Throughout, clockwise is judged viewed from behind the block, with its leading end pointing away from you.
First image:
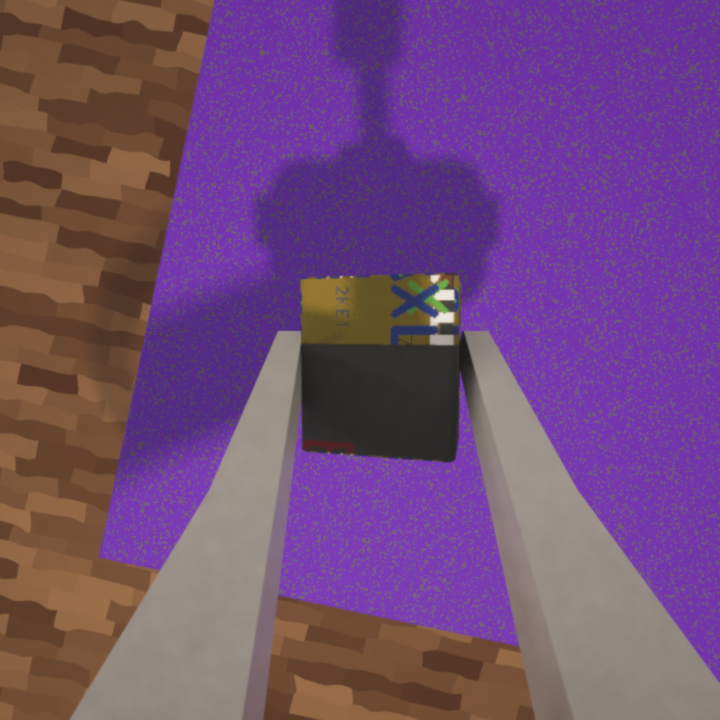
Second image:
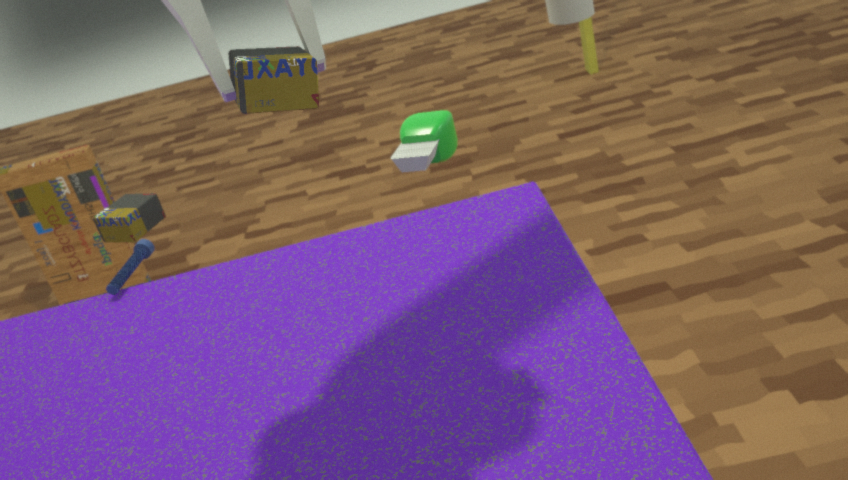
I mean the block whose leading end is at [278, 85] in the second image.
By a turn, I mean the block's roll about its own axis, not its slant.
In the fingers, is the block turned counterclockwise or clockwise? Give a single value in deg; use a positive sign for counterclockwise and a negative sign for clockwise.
+14.4

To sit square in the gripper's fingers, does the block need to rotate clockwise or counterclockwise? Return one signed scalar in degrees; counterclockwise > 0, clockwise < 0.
-14.4
